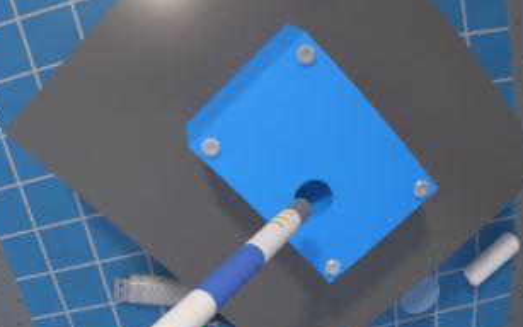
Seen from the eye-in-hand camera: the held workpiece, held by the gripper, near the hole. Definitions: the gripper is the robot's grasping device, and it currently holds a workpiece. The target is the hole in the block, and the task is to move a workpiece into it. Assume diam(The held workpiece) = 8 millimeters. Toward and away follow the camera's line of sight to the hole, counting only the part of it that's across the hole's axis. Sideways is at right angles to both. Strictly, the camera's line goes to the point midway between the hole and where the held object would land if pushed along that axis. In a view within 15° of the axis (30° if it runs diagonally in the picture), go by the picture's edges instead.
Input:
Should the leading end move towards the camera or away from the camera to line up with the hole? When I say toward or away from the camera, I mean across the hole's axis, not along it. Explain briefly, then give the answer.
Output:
Leading end at (302, 208), hole at (313, 198)
Gap along the axis ≈ 20.4 mm
Pushed straight in, it lands at (290, 186)
Its miss has a component of 21.6 px towards the camera
Scale that way ≈ 2.45 px/mm
Offset = 21.6 / 2.45 = 8.8 mm
So: away
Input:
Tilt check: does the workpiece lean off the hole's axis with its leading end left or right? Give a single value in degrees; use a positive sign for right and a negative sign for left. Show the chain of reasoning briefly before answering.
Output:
Leading end at (302, 208)
50 mm back along its center line: (237, 271)
If it were straight, that would be at (339, 282)
The difference has a component of 85.4 px left
At about 3.71 px/mm, that's 85.4 / 3.71 = 23.0 mm
Its back end leans asin(23.0 / 50) = 27° that way, so its leading end points right
So: +27
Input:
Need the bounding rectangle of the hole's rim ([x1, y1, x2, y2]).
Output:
[294, 179, 332, 217]
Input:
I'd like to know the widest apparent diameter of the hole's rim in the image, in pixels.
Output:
40 px
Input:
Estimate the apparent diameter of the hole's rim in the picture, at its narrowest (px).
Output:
36 px
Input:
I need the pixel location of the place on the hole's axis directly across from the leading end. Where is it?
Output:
(326, 220)
